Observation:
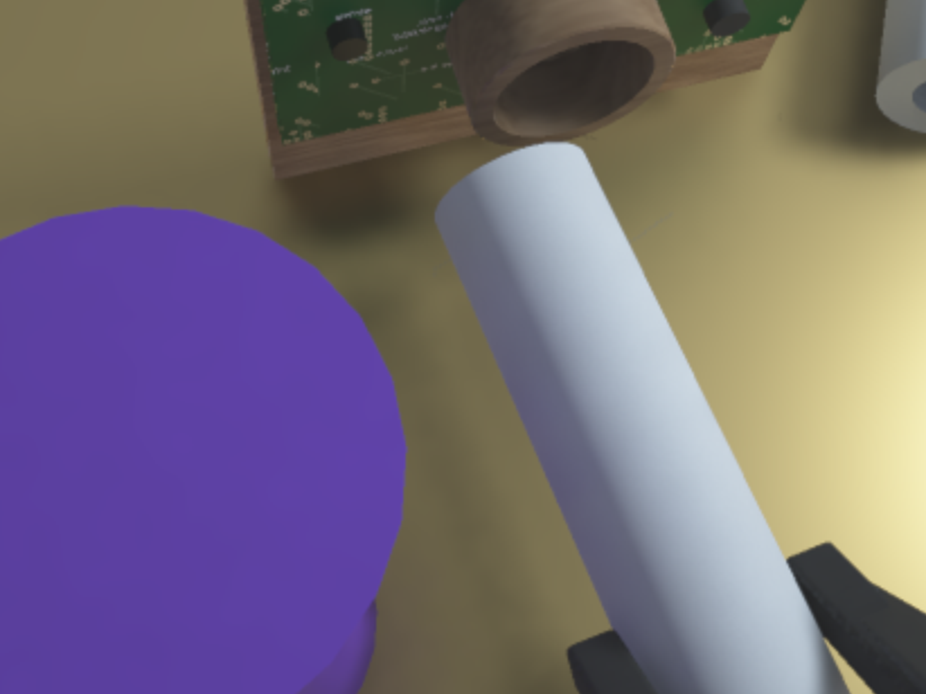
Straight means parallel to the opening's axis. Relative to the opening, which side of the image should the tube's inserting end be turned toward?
Right
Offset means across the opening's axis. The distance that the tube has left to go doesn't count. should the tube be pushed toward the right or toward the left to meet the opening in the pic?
toward the right
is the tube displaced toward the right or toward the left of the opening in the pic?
toward the left
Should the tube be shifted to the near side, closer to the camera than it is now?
Yes
